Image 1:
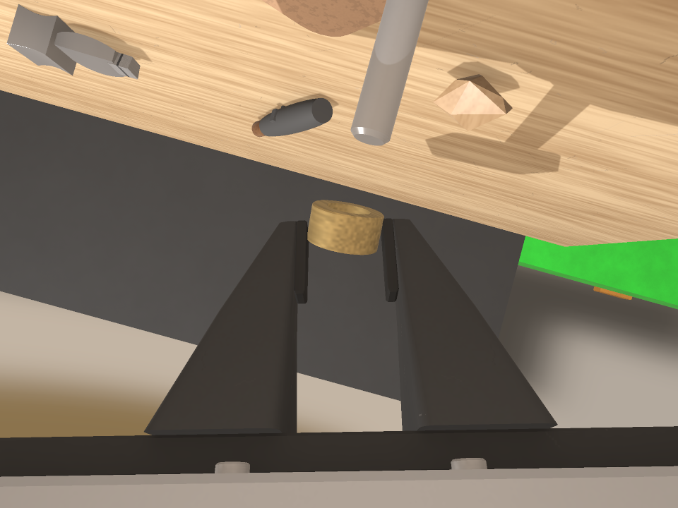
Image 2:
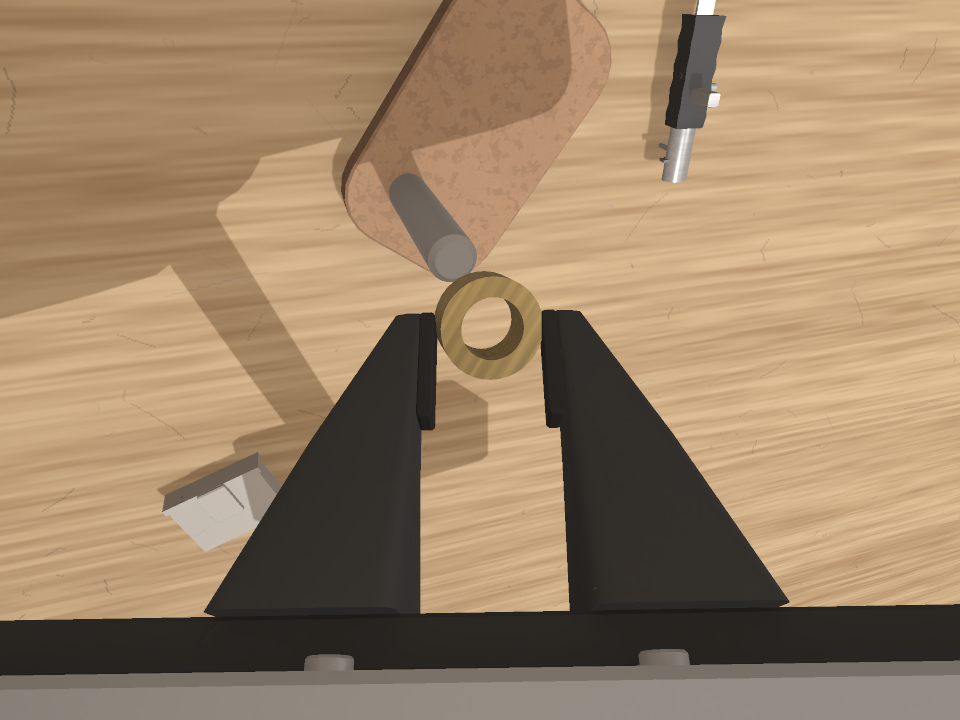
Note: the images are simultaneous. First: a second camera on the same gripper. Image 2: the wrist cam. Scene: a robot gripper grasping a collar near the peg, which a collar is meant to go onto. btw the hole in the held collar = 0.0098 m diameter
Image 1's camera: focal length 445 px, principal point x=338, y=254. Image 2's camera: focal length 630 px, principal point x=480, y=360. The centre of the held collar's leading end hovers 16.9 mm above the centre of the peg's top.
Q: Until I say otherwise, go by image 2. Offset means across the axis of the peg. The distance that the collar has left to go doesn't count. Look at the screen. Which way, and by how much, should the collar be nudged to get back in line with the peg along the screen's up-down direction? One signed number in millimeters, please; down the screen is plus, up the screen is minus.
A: -4 mm

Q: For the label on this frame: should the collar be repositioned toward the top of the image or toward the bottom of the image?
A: Top

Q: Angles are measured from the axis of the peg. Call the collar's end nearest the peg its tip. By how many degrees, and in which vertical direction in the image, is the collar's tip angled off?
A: 17° down

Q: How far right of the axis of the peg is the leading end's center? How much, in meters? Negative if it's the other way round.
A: 0.000

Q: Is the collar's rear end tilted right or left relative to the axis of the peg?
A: Left

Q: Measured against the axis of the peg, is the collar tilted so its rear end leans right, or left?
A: Left
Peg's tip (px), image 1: x=368, y=140
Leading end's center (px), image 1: x=348, y=208
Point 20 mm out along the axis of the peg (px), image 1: x=345, y=223
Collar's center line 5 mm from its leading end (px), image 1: x=344, y=230
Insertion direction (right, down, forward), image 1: [0.27, -0.96, 0.02]
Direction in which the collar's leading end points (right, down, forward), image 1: [0.18, -0.94, -0.28]
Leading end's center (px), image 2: x=482, y=319
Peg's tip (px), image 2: x=454, y=260
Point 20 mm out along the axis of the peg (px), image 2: x=486, y=308
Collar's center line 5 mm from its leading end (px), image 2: x=488, y=325
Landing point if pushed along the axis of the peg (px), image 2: x=456, y=279
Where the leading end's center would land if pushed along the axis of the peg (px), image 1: x=368, y=135
